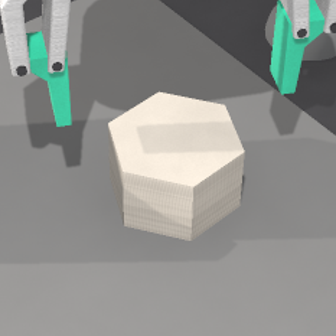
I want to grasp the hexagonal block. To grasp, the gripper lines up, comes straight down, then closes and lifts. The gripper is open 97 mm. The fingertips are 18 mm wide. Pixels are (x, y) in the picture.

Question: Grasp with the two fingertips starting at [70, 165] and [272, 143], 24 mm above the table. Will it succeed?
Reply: Yes
